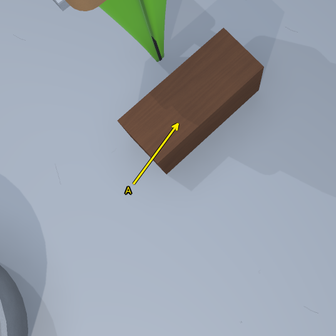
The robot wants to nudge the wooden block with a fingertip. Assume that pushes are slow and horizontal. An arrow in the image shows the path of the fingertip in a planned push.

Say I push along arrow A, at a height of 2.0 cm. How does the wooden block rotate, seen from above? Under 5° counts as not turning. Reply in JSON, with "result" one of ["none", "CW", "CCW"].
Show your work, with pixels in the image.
The push goes from [133, 183] to [177, 124].
In the image, it goes mostly up.
The center of mass is at [193, 104].
The push's line passes through the center of mass.
Pushing up, through the center of mass, slides it with almost no turn.
Answer: {"result": "none"}
